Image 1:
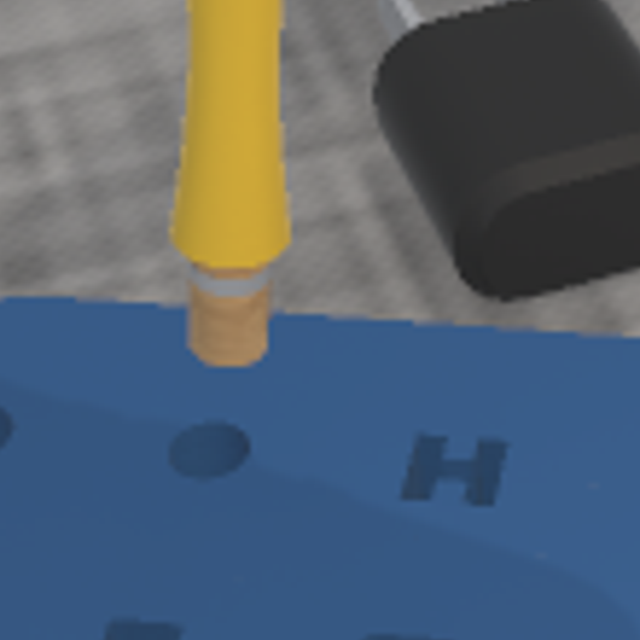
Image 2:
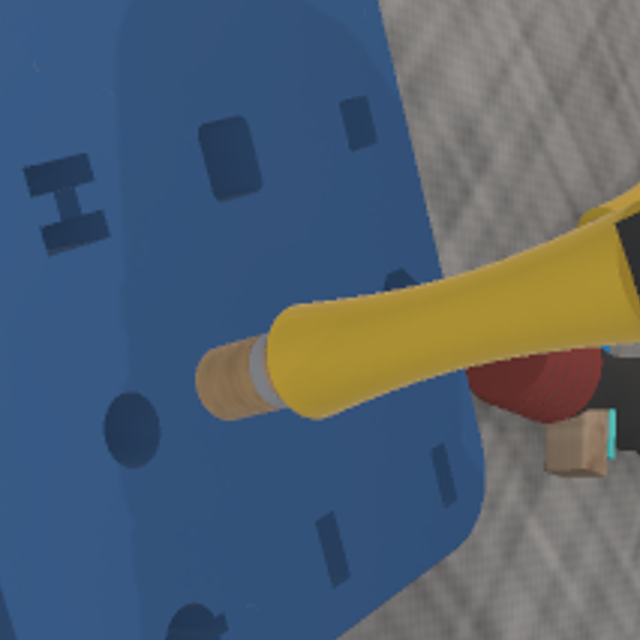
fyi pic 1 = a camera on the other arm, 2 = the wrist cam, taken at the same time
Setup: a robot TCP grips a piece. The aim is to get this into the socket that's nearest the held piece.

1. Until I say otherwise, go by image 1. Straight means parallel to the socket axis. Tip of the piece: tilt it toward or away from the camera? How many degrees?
Away, 2°
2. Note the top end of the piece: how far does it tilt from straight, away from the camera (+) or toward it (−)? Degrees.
2°
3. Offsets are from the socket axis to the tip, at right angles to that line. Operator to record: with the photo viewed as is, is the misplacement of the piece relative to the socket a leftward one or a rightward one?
Rightward
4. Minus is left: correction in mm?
-3 mm
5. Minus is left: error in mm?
3 mm
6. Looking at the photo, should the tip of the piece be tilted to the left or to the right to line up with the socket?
To the right.
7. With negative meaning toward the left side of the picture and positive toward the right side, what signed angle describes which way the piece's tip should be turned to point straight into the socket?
+8°
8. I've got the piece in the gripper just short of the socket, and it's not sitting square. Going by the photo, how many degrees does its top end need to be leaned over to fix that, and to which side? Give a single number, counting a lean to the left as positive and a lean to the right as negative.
8°
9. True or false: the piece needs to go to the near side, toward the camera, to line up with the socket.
False
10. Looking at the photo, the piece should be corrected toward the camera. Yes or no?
No
